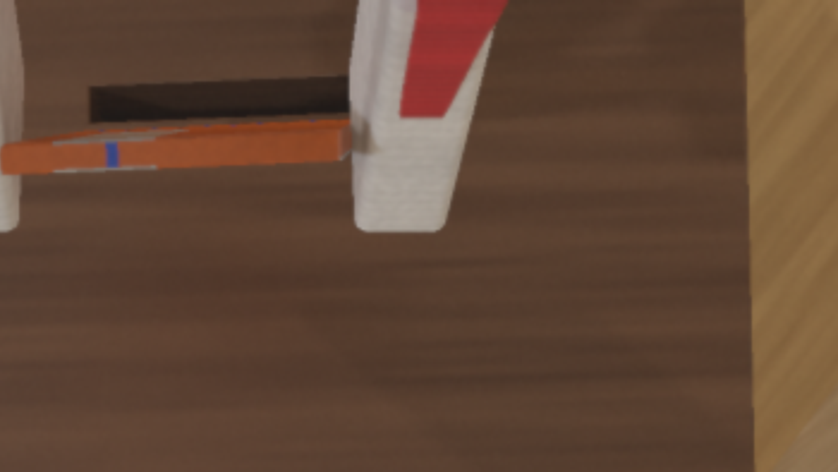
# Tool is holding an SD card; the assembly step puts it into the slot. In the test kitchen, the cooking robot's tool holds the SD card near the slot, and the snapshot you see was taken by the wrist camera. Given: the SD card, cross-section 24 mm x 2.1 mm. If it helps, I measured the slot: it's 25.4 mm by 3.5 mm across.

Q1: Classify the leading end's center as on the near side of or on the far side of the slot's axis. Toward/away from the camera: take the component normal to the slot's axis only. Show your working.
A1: Leading end at (220, 137), slot at (223, 98)
Gap along the axis ≈ 12.5 mm
Pushed straight in, it lands at (227, 178)
Its miss has a component of 79.6 px to the near side
Scale that way ≈ 10.52 px/mm
Offset = 79.6 / 10.52 = 7.6 mm
Answer: near side

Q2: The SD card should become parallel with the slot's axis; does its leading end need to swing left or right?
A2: left

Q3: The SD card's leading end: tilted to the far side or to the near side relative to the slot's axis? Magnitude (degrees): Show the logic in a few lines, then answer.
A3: Leading end at (220, 137)
30 mm back along its center line: (171, 151)
If it were straight, that would be at (198, 3)
The difference has a component of 132.5 px to the near side
At about 14.19 px/mm, that's 132.5 / 14.19 = 9.3 mm
Its top leans asin(9.3 / 30) = 18° that way, so its leading end points to the far side
Answer: far side, 18°

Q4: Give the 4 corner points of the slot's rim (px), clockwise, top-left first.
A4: (89, 85), (357, 74), (358, 111), (89, 122)

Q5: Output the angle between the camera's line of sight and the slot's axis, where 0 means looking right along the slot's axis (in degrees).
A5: 19°
